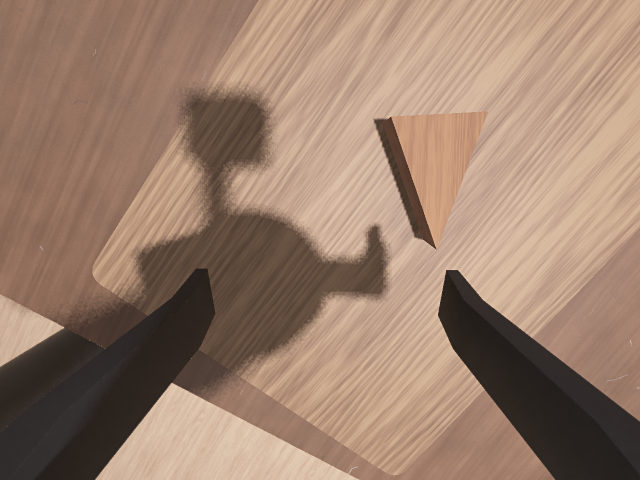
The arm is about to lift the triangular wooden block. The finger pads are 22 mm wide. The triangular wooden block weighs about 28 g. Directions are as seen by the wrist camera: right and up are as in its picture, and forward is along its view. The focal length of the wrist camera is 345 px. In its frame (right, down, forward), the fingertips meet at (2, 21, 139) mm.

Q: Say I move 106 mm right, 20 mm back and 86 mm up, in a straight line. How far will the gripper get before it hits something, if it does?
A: All the way

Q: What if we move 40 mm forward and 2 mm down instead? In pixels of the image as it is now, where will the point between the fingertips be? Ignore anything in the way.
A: (324, 285)

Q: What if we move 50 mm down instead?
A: (326, 416)

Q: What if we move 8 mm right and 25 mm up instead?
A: (345, 231)

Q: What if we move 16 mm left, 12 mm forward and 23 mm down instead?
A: (289, 340)

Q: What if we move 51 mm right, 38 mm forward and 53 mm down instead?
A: (425, 385)
